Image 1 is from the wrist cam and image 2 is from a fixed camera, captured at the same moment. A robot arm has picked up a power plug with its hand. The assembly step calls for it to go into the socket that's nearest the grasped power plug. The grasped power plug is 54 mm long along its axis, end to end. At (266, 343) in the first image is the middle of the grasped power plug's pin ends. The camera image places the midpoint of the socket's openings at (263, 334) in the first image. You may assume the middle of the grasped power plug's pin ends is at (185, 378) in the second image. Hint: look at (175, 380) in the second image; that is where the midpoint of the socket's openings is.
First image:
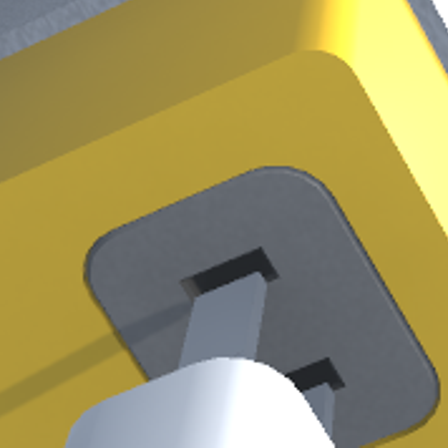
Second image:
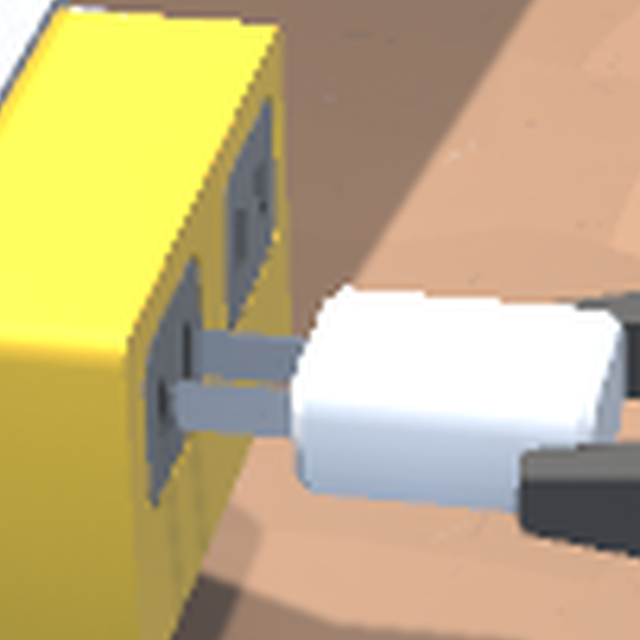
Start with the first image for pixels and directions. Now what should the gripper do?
It's lined up and straight, so slide it straight in.
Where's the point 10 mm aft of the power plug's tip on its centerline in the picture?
(252, 432)
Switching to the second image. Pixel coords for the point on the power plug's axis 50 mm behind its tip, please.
(573, 412)
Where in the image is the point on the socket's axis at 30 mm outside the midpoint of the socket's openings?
(406, 400)
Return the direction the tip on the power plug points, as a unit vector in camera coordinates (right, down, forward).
[-0.99, -0.08, 0.13]
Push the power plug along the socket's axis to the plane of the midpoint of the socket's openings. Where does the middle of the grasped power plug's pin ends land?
(175, 377)
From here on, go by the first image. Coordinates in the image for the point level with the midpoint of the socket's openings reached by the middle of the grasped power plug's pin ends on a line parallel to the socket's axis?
(268, 332)
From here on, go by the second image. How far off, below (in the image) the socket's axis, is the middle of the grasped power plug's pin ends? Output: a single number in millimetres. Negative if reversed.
0
